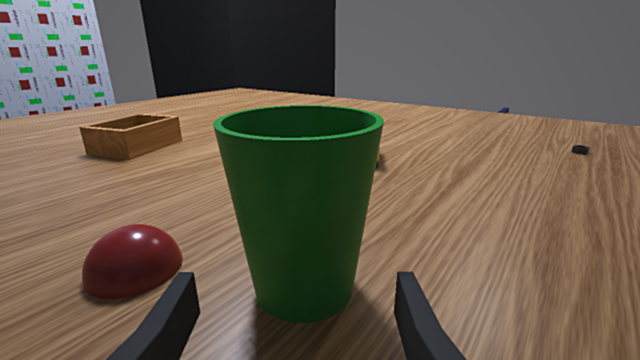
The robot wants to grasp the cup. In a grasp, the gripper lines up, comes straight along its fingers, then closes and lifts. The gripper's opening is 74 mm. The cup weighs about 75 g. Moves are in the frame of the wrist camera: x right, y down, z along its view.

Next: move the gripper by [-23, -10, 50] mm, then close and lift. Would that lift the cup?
No
